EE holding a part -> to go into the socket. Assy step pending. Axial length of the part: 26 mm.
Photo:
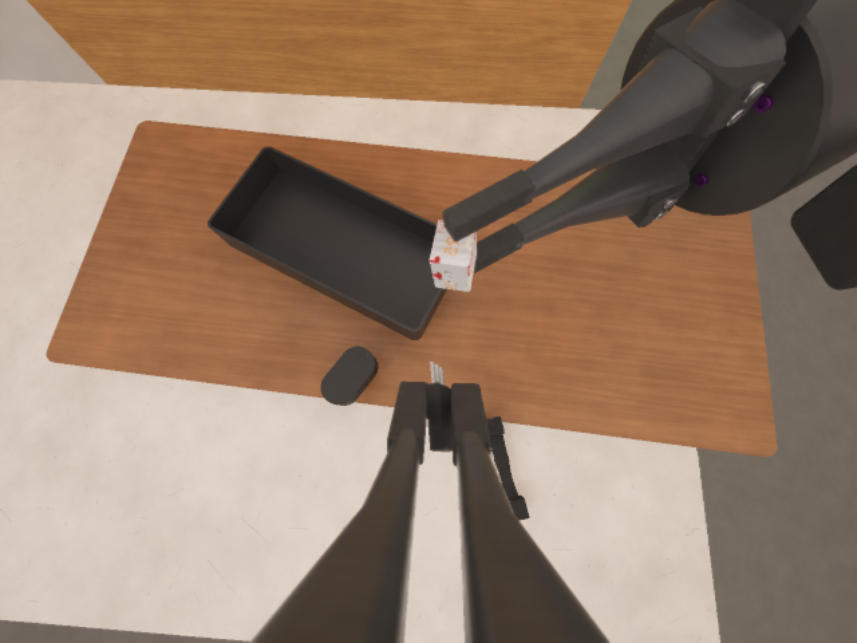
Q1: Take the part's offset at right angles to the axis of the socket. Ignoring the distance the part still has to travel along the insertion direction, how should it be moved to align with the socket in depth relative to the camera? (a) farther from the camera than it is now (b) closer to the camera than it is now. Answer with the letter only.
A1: b
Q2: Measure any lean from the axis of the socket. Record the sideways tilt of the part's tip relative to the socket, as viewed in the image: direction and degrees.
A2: Left, 16.3°
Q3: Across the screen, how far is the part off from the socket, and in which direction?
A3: 1.8 mm to the right
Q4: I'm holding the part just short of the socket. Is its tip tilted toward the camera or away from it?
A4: Away from the camera.
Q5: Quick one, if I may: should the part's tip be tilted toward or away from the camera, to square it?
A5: Toward
